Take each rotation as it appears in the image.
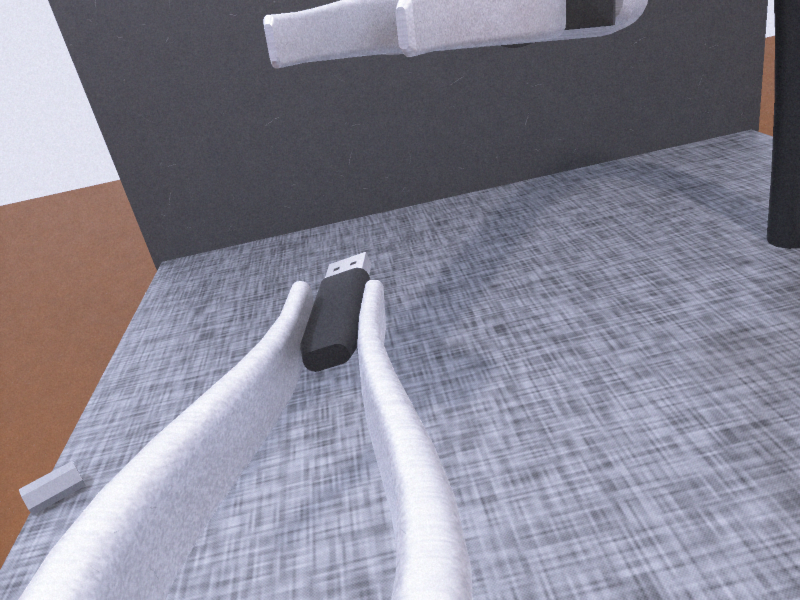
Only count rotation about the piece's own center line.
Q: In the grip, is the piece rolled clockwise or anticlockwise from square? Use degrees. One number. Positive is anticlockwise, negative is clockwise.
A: +19
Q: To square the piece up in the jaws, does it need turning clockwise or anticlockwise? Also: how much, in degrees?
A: Clockwise, 19°
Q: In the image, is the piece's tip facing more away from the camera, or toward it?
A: Away
